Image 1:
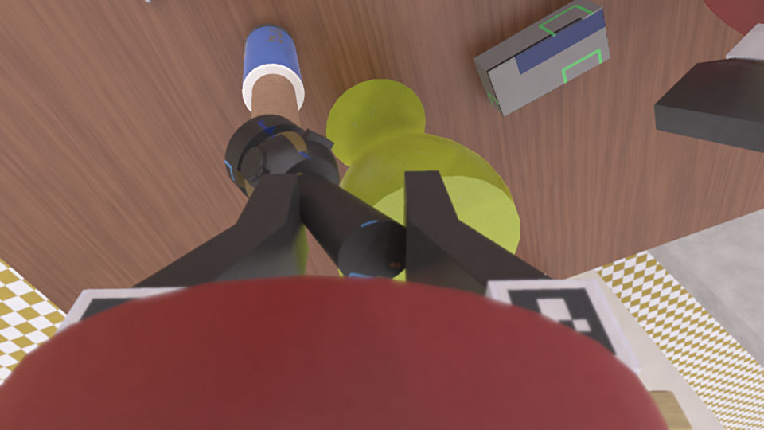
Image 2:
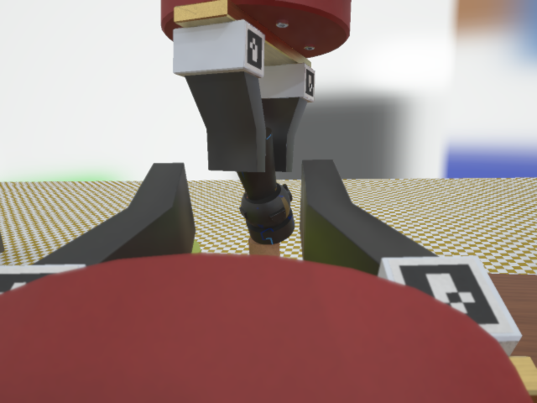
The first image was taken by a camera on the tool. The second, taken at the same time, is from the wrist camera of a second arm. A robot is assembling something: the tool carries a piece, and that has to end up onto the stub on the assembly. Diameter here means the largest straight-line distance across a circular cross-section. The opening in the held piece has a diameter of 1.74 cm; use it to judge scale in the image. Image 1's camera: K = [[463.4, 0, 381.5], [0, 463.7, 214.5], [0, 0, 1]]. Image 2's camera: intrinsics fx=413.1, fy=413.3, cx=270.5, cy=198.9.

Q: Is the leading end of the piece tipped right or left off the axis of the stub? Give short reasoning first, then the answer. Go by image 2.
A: Leading end at (272, 228)
30 mm back along its center line: (260, 184)
If it were straight, that would be at (269, 173)
The difference has a component of 9.6 px left
At about 1.99 px/mm, that's 9.6 / 1.99 = 4.8 mm
Its back end leans asin(4.8 / 30) = 9° that way, so its leading end points right
Final answer: Right

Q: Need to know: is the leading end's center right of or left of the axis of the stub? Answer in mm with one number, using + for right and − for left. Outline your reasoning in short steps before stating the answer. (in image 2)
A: Leading end at (272, 228), stub at (263, 239)
Gap along the axis ≈ 5.2 mm
Pushed straight on, it lands at (272, 237)
Its miss has a component of 8.7 px right
Scale that way ≈ 1.87 px/mm
Offset = 8.7 / 1.87 = 4.7 mm
Final answer: 4.7

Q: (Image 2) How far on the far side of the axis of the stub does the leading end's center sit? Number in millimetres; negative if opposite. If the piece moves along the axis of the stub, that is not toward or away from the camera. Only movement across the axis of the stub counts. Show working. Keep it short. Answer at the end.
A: Image 2: leading end at (272, 228), stub at (263, 239)
Image 1: leading end at (265, 154), stub at (278, 155)
Let g be the gap along the axis, d the offset away from image 2's camera, and s the offset to the right in image 2
s ≈ 4.7 mm
In image 2 it looks 5.4 mm out along the axis: 0.94 g + 0.35 d = 5.4
In image 1 it looks -3.6 mm across the axis (right is positive): -0.86 d - 0.5 s = -3.6
Solving: g = 5.2 mm, d = 1.5 mm
Final answer: 1.5

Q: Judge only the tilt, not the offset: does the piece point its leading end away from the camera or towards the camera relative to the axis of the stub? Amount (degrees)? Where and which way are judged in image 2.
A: Away, 23°
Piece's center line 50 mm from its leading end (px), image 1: (363, 240)
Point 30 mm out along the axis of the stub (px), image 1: (282, 212)
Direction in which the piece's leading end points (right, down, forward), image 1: [-0.60, -0.47, 0.65]
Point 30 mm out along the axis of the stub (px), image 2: (260, 184)
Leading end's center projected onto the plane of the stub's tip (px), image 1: (265, 146)
